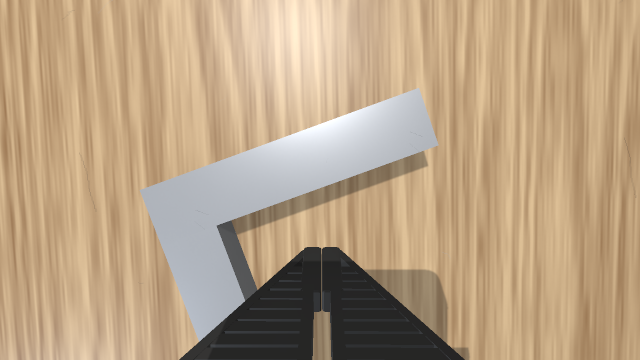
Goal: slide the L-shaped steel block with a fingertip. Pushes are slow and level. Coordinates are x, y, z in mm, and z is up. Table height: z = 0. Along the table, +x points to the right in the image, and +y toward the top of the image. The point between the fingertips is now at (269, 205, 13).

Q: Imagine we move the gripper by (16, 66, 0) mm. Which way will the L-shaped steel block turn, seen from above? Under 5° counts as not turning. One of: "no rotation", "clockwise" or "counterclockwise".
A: counterclockwise
